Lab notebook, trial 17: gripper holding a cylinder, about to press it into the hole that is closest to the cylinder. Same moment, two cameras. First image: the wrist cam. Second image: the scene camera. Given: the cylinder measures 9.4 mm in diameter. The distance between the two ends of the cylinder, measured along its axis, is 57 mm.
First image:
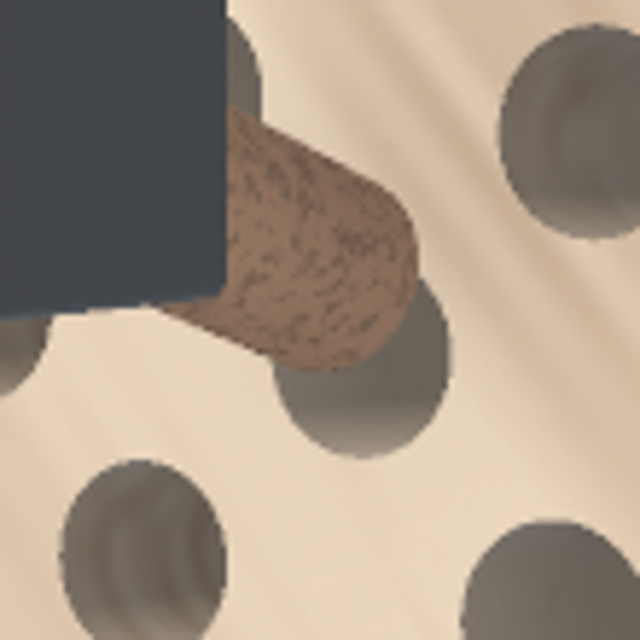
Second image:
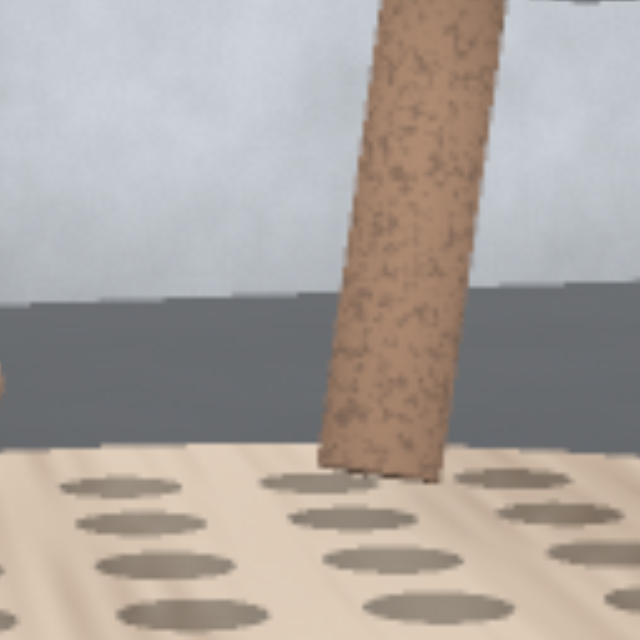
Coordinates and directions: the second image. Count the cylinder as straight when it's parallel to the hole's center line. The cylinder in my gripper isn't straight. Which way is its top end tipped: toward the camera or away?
Away from the camera.
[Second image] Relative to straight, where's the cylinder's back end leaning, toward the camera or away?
It's leaning away from the camera.
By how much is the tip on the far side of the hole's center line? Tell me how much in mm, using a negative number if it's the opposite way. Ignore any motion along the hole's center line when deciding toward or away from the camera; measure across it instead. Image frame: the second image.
3.3
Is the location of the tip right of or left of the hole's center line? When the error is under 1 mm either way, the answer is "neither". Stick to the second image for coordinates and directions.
right
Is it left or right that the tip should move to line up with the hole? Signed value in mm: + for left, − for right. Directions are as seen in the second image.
1.8
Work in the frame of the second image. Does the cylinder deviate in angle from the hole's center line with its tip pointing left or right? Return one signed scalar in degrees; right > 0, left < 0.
-7
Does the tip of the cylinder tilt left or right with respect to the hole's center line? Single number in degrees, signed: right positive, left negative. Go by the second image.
-7
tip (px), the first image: (328, 272)
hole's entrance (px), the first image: (360, 354)
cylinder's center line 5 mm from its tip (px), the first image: (274, 246)
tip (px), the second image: (378, 474)
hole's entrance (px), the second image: (353, 518)
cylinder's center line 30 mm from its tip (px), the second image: (433, 76)
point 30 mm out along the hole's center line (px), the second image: (357, 106)
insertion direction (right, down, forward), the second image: [-0.01, 0.97, 0.24]
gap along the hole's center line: 2.8 mm
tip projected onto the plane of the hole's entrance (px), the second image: (377, 511)
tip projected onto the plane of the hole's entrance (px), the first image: (359, 272)
